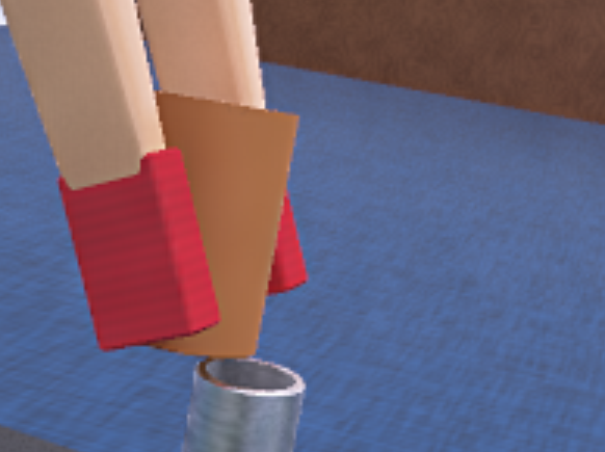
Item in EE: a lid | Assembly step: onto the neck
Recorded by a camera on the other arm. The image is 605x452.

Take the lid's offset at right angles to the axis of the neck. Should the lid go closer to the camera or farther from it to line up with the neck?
Closer
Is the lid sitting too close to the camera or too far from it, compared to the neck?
Too far
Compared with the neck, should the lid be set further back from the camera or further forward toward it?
Further forward
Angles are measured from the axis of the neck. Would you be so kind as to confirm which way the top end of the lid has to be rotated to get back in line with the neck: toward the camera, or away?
Toward
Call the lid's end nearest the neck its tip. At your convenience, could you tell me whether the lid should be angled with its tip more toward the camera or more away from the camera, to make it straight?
Away
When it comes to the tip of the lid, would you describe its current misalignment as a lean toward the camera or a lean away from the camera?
Toward
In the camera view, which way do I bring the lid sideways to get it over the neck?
To the right
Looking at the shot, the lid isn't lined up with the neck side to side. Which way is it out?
Left
